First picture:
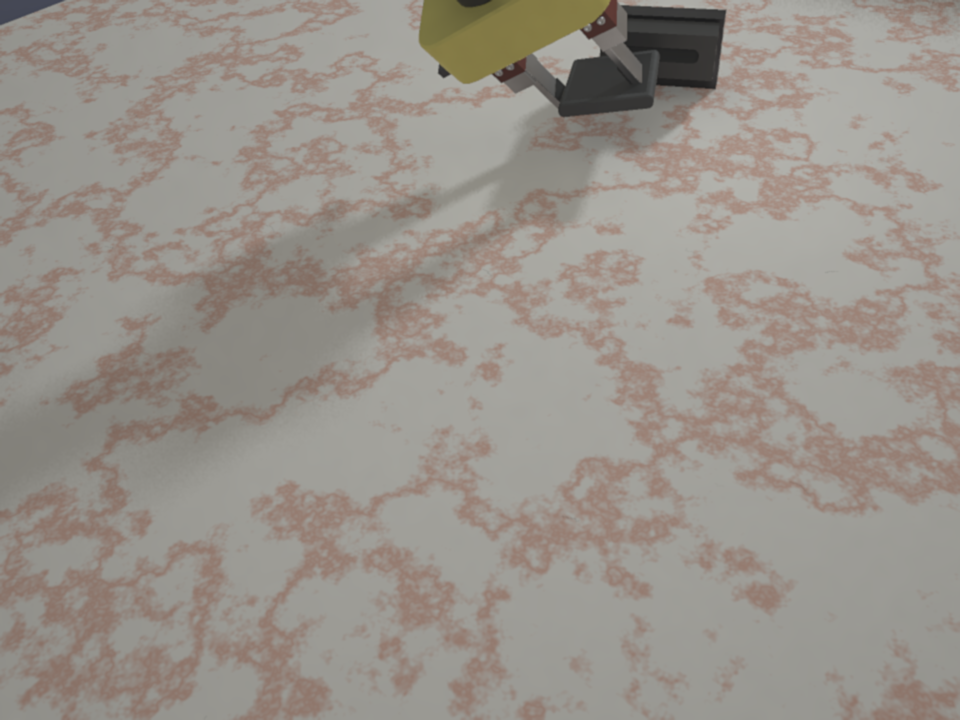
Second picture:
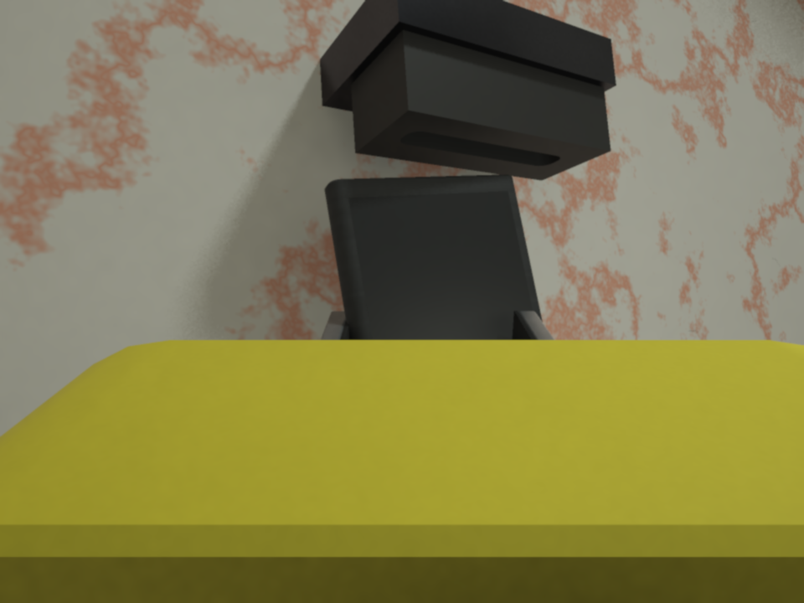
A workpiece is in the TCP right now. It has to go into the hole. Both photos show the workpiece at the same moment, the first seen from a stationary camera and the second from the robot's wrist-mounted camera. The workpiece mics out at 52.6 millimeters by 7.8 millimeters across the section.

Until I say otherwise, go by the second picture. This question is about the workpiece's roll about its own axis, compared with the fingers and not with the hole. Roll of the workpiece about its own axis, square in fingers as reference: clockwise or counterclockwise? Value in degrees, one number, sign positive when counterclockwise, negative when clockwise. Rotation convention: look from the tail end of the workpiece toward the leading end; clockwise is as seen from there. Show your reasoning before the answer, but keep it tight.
Across its leading end, its midline runs from (328, 184) to (506, 178)
Square in the fingers, that would run from (326, 197) to (519, 164)
So it's rolled about 22° clockwise
=> -22
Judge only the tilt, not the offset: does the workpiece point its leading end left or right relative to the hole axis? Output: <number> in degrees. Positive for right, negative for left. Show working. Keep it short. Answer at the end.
Leading end at (423, 181)
30 mm back along its center line: (444, 294)
If it were straight, that would be at (431, 296)
The difference has a component of 13.0 px right
At about 3.96 px/mm, that's 13.0 / 3.96 = 3.3 mm
Its tail end leans asin(3.3 / 30) = 6° that way, so its leading end points left
=> -6
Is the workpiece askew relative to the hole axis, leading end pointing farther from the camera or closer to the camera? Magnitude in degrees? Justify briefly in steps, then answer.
If it were straight, the workpiece would be seen about 72° from end-on
It's seen about 71° from end-on
Its tail end leans 72 - 71 = 1° closer to the camera, so its leading end points farther from the camera
=> Farther, 1°
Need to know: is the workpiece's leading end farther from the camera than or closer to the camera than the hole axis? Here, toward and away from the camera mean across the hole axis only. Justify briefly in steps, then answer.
The second picture: leading end at (423, 181), hole at (485, 150)
The first picture: leading end at (615, 60), hole at (654, 54)
Let g be the gap along the axis, d the offset away from the second picture's camera, and s the offset to the right in the second picture
s ≈ -17.3 mm
In the second picture it looks 5.7 mm out along the axis: 0.94 g + 0.35 d + 0.02 s = 5.7
In the first picture it looks -21.1 mm across the axis (right is positive): 0.78 d + 0.63 s = -21.1
Solving: g = 11.3 mm, d = -13.1 mm
=> Closer
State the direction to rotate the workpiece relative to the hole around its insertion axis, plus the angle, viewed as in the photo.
clockwise, 9°
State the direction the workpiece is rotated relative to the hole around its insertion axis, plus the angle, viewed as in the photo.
counterclockwise, 9°
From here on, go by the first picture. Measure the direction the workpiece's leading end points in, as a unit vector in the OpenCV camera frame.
[0.20, -0.62, 0.76]
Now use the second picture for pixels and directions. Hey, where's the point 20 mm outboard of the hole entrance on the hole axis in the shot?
(491, 220)
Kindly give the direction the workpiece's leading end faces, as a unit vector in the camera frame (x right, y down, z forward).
[-0.17, -0.98, 0.12]
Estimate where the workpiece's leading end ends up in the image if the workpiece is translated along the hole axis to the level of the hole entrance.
(420, 139)
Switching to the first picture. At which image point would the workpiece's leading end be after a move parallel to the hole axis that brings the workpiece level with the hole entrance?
(618, 52)
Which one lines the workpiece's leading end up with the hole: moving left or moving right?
Right
